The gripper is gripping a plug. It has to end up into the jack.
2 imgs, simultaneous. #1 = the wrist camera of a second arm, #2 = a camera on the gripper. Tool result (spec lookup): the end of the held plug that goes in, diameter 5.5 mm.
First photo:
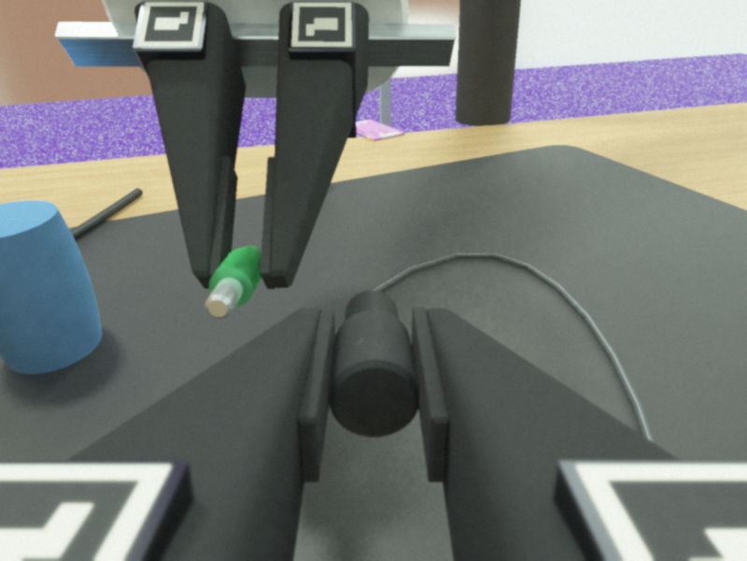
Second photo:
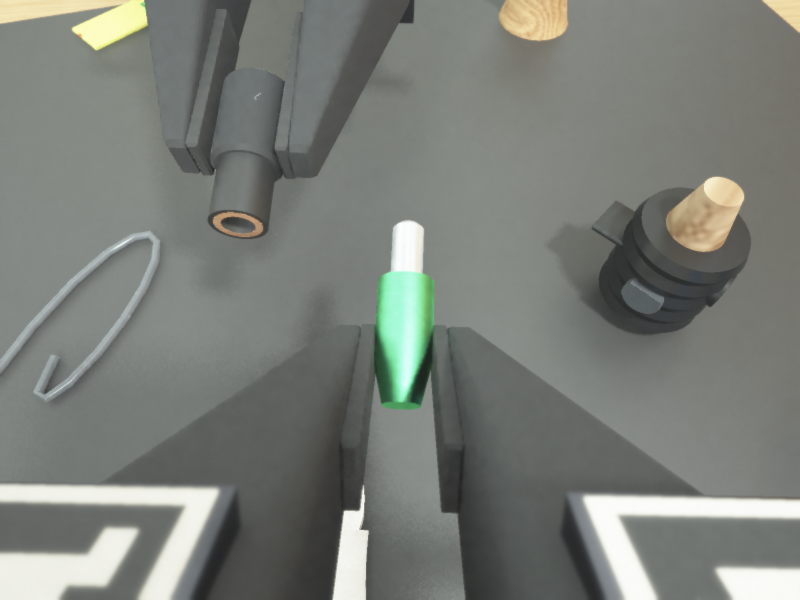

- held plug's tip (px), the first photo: (217, 308)
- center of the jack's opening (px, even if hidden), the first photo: (371, 314)
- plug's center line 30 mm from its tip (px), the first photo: (249, 259)
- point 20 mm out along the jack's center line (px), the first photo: (369, 279)
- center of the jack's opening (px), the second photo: (238, 225)
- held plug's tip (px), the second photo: (408, 225)
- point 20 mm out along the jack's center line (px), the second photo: (222, 329)
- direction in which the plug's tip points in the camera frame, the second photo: [0.04, -0.93, 0.37]
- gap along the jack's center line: 0.2 mm
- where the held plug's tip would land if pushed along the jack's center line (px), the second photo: (408, 225)
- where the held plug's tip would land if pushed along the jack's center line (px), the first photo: (217, 308)
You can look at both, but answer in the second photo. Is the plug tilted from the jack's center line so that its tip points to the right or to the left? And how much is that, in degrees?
right, 1°
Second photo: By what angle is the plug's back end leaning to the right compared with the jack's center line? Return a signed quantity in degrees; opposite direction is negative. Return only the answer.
-1
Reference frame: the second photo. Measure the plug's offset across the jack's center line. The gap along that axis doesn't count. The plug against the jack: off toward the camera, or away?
toward the camera
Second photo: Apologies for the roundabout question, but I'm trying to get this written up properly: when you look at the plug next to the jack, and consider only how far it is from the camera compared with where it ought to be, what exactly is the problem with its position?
It's too close to the camera
